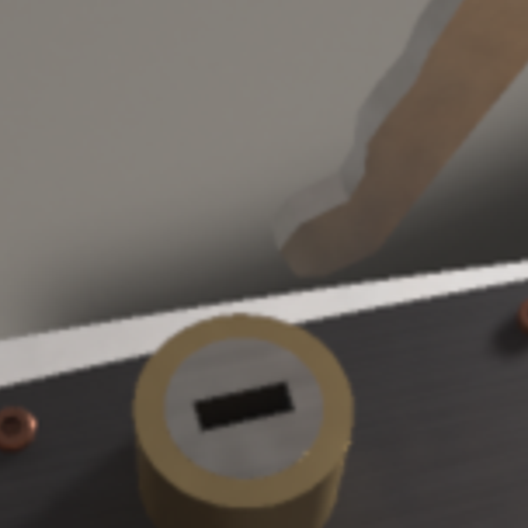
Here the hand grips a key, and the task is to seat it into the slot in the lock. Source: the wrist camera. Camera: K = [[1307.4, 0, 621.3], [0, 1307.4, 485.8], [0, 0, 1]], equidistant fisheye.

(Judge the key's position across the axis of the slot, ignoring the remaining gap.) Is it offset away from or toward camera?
Away
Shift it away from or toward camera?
Toward
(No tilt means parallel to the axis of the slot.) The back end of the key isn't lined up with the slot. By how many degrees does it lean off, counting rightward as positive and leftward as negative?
+19°
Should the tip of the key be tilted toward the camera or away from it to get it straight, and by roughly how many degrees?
Away from the camera, 5°
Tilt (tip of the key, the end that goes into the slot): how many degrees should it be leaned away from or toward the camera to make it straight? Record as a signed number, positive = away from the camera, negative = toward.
5°
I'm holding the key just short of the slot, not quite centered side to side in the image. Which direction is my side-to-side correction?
Leftward.
